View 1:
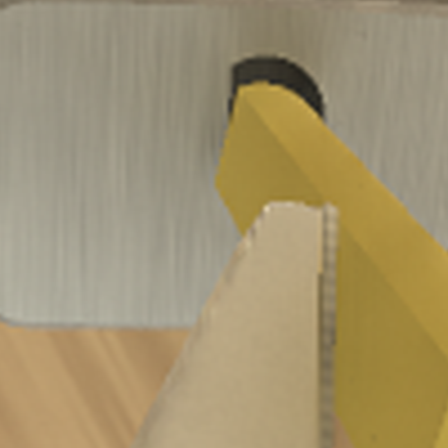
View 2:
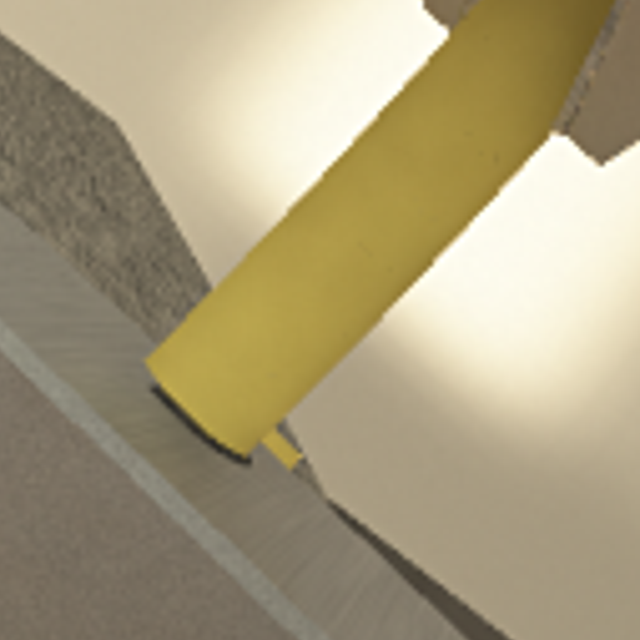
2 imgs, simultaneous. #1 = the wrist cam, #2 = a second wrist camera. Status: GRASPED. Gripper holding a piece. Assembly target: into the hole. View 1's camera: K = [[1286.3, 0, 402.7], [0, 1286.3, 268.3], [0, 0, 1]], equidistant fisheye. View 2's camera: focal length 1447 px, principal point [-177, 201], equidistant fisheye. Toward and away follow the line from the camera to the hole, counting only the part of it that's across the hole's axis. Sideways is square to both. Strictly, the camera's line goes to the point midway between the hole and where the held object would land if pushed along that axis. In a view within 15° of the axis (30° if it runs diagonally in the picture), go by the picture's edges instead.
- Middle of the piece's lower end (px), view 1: [259, 143]
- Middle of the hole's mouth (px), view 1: [263, 116]
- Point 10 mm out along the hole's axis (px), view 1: [274, 135]
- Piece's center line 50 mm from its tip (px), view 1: [356, 279]
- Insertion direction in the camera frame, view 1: [-0.23, -0.35, 0.91]
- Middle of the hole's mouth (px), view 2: [195, 414]
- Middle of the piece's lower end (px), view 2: [194, 399]
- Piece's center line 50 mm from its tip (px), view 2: [532, 38]
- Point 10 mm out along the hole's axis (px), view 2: [257, 342]
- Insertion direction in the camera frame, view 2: [-0.60, 0.76, 0.25]
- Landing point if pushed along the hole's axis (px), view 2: [183, 411]
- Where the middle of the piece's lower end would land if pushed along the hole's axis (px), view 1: [257, 139]

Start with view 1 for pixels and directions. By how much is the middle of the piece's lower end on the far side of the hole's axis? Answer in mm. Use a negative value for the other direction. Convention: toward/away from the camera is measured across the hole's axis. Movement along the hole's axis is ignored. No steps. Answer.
+2.5

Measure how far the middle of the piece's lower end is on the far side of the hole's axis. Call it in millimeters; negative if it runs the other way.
+2.5

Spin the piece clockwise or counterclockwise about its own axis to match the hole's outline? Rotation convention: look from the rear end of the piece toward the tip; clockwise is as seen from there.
Counterclockwise

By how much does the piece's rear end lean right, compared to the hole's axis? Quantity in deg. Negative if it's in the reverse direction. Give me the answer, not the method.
+3

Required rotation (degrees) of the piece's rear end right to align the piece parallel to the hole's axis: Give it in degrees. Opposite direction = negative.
-3

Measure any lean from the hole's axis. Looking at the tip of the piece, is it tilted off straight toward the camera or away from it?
Toward

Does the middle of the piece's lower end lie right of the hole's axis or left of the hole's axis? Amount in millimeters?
Left, 2.1 mm

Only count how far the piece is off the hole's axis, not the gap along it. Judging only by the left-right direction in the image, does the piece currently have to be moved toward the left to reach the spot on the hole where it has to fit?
No

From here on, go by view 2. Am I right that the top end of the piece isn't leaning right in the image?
No

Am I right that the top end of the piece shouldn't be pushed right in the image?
Yes
